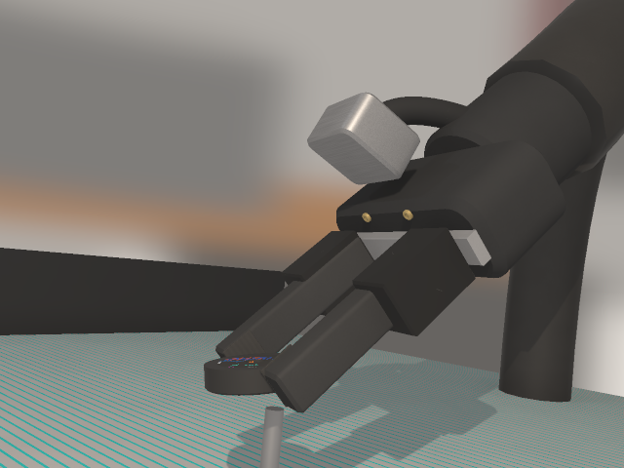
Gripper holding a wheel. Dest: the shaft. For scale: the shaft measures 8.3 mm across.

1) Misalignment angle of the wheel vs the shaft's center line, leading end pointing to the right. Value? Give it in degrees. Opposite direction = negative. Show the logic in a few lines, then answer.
Leading end at (256, 384)
10 mm back along its center line: (255, 360)
If it were straight, that would be at (259, 360)
The difference has a component of 3.5 px to the left
At about 2.38 px/mm, that's 3.5 / 2.38 = 1.5 mm
Its rear end leans asin(1.5 / 10) = 9° that way, so its leading end points to the right
Final answer: 9

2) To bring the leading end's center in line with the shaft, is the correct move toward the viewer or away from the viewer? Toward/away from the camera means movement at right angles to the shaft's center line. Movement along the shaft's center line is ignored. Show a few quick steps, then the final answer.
Leading end at (256, 384), shaft at (274, 408)
Gap along the axis ≈ 12.6 mm
Pushed straight on, it lands at (253, 414)
Its miss has a component of 8.1 px toward the viewer
Scale that way ≈ 0.56 px/mm
Offset = 8.1 / 0.56 = 14.5 mm
Final answer: away

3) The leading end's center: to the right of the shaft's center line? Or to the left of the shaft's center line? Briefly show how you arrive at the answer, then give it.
Leading end at (256, 384), shaft at (274, 408)
Gap along the axis ≈ 12.6 mm
Pushed straight on, it lands at (253, 414)
Its miss has a component of 20.3 px to the left
Scale that way ≈ 2.33 px/mm
Offset = 20.3 / 2.33 = 8.7 mm
Final answer: left
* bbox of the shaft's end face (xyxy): [265, 406, 284, 410]
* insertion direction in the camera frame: [-0.09, 0.99, -0.06]
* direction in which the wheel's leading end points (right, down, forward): [0.05, 1.00, -0.05]
